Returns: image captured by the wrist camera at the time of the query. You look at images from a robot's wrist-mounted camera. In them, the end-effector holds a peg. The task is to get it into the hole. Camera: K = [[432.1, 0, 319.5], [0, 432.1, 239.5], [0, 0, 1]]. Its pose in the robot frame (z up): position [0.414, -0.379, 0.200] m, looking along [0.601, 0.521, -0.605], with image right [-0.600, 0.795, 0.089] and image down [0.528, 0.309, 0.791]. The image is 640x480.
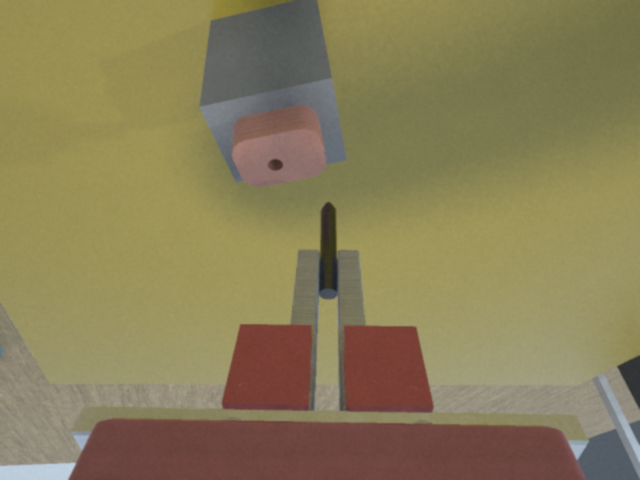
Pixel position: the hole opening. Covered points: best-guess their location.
(275, 165)
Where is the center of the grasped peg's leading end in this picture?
(328, 204)
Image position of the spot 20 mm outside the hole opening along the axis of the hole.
(276, 204)
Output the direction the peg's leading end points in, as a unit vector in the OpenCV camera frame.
[0.02, -0.75, 0.67]
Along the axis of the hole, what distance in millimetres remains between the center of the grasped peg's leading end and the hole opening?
17.7 mm
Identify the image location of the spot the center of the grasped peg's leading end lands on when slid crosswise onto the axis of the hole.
(276, 199)
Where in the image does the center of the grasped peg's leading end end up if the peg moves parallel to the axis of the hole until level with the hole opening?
(323, 170)
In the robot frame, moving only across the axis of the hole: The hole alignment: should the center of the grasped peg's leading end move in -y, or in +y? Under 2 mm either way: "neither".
-y
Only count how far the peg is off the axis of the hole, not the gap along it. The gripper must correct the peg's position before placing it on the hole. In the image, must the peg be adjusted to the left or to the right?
To the left
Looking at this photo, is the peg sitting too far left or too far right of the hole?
It's sitting too far right.
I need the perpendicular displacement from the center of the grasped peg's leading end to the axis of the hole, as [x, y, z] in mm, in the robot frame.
[7.6, -17.2, 0.0]
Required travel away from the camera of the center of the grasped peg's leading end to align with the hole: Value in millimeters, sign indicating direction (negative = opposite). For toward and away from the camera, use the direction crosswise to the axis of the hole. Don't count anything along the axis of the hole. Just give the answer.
-4.8
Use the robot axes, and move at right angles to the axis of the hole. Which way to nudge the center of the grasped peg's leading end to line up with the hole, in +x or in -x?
+x
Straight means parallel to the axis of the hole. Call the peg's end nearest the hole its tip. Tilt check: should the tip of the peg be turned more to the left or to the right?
left
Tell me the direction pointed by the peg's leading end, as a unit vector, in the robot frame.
[0.00, 0.13, -0.99]
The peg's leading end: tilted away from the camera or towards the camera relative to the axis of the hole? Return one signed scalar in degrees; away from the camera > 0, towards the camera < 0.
5
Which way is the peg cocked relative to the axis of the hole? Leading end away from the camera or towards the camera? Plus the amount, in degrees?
away, 5 deg
